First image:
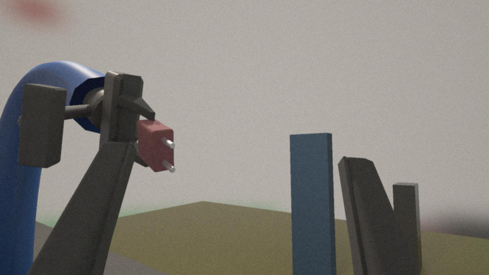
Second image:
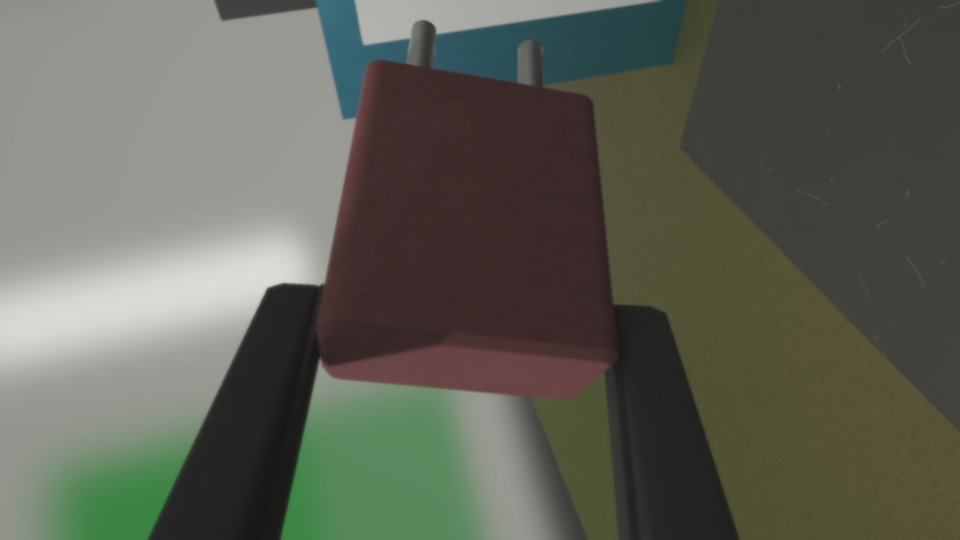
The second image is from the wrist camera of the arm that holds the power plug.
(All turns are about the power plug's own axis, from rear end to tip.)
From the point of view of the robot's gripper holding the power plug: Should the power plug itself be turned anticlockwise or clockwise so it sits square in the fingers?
Anticlockwise
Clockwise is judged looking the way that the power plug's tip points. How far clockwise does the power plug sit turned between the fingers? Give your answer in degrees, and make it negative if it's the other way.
+8
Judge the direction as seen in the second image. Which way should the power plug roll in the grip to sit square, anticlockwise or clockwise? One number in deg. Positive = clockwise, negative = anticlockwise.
-8
